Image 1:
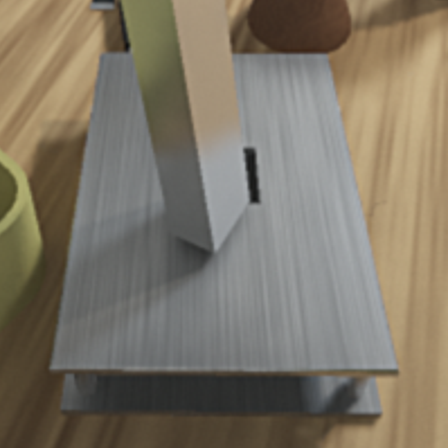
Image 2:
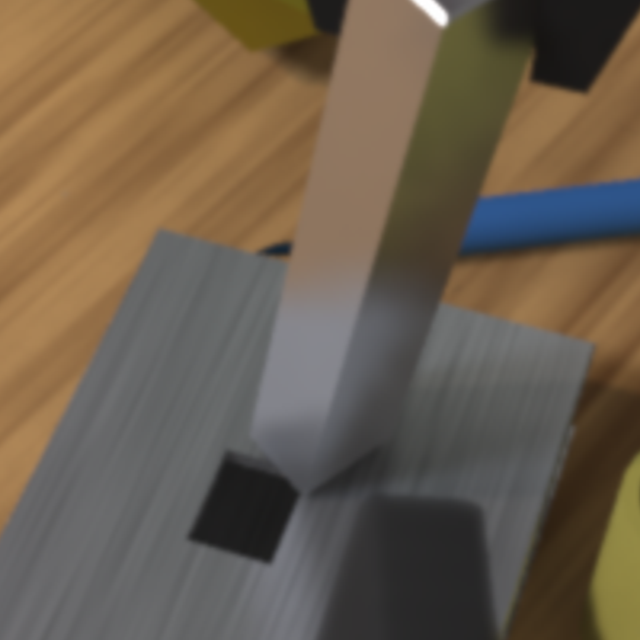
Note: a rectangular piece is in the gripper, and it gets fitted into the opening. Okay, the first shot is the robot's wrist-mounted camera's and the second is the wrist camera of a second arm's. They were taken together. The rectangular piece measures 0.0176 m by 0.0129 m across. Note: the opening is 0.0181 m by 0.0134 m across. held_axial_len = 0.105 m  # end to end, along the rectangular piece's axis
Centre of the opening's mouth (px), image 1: [233, 174]
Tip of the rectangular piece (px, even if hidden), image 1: [211, 218]
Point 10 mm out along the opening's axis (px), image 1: [235, 150]
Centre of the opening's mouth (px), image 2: [248, 506]
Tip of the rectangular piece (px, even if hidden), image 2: [319, 438]
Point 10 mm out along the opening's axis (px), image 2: [250, 465]
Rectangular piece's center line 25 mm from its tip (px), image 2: [345, 352]
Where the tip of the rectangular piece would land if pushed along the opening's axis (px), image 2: [319, 445]
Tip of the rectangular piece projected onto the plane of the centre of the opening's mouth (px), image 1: [210, 222]

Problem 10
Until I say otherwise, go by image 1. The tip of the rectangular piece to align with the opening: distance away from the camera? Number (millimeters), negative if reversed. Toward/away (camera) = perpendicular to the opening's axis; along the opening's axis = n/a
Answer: 15

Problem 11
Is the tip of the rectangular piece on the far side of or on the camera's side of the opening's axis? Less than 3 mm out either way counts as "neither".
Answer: Camera's side

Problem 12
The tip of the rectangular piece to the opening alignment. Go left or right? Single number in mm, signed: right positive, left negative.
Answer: 5

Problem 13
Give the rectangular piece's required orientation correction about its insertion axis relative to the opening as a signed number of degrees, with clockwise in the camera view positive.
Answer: -32°

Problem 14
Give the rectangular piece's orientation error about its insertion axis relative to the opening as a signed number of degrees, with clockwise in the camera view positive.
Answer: 32°

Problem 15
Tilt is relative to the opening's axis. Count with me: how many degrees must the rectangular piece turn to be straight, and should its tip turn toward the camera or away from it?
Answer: 6 degrees, away from the camera.

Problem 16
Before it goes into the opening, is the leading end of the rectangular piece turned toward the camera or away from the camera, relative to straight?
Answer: toward
